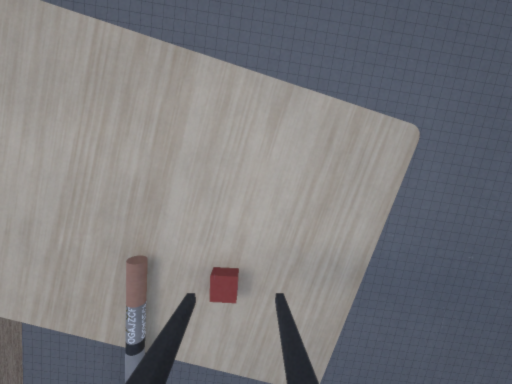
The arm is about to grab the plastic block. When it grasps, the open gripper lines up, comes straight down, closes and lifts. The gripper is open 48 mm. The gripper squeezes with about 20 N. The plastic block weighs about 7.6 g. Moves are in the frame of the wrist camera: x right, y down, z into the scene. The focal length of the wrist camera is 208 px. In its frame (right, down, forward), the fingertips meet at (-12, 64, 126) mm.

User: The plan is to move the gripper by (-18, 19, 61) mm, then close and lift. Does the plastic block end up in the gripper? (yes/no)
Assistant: yes

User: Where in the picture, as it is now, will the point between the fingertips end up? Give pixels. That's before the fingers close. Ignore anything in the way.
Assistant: (222, 284)
